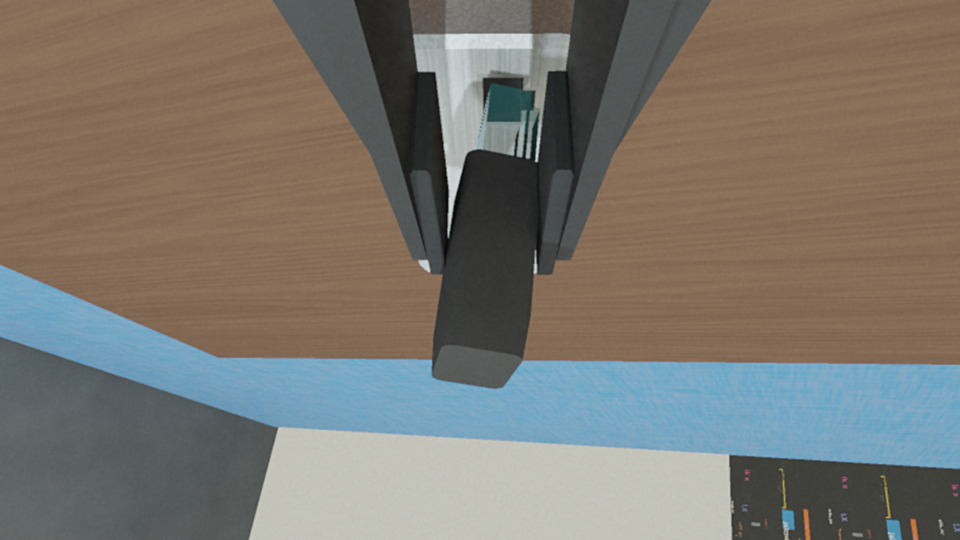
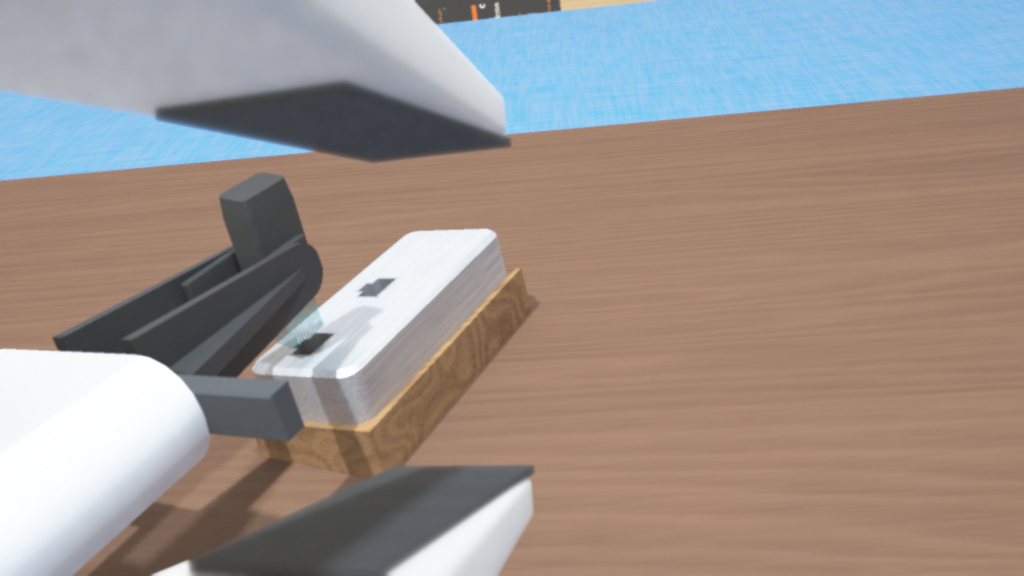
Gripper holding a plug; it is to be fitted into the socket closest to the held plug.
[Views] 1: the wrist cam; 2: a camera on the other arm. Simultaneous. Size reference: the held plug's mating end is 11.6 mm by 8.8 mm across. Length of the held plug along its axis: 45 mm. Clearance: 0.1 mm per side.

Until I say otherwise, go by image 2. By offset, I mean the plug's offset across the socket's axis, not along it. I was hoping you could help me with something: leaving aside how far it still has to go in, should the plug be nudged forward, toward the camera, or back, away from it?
back

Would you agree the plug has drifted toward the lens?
Yes

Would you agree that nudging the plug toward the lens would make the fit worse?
Yes

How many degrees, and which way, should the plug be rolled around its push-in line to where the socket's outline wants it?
11° counterclockwise.

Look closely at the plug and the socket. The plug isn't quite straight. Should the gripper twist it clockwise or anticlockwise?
anticlockwise

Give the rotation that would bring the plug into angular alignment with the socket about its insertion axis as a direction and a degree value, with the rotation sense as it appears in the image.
anticlockwise 11 deg

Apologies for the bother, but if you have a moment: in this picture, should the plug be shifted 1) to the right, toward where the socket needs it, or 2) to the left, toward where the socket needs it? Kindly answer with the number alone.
1

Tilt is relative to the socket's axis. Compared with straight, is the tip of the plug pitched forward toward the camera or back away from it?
The tip is pitched back away from the camera.
